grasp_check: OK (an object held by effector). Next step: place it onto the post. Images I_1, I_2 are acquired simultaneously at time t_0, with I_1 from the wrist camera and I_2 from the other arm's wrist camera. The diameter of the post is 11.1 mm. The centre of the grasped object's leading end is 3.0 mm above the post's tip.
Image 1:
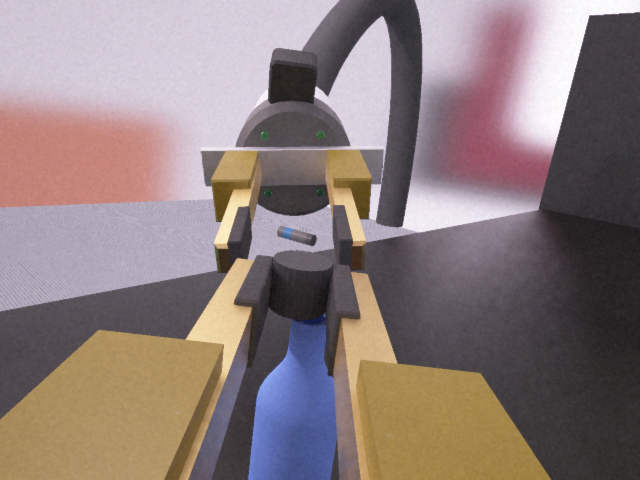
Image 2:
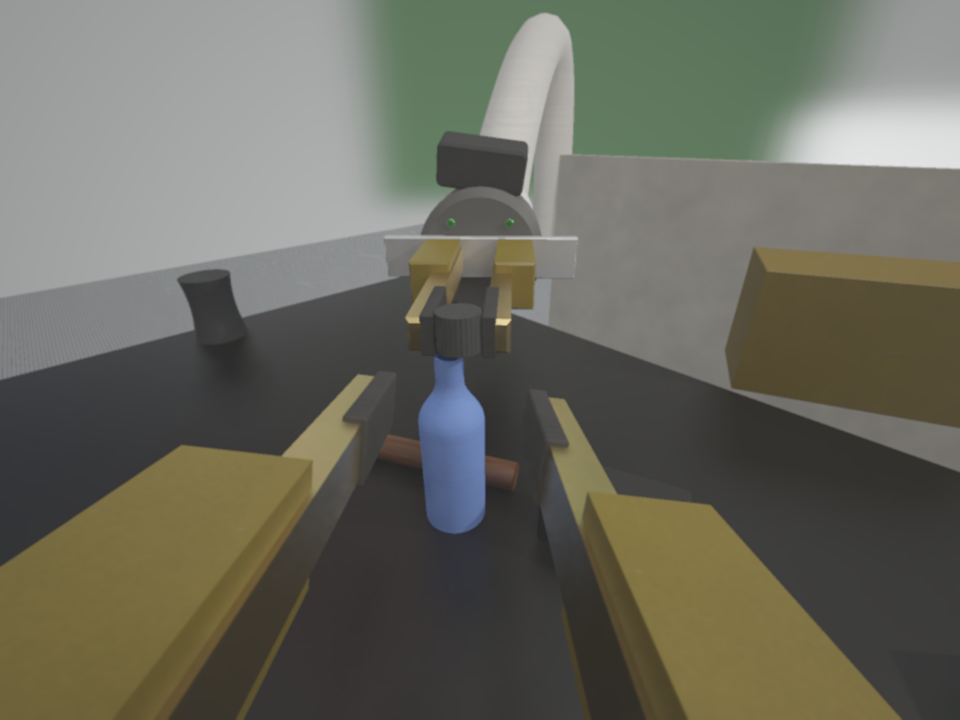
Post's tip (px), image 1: (310, 317)
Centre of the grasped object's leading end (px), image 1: (297, 306)
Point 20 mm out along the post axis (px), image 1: (318, 253)
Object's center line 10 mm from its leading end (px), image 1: (301, 275)
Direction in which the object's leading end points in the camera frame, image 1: [-0.14, 0.95, 0.28]
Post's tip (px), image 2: (448, 354)
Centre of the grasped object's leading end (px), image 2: (459, 347)
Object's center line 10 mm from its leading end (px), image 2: (458, 323)
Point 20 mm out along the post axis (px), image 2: (445, 305)
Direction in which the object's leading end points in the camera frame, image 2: [0.02, 0.90, 0.44]
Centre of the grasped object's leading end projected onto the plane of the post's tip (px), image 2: (459, 355)
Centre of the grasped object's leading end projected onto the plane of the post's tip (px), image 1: (296, 315)
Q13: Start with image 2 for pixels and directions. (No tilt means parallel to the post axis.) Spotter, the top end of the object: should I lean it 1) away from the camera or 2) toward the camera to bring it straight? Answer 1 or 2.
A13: 2
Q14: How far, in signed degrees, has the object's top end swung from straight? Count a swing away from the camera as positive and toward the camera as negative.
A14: +2°
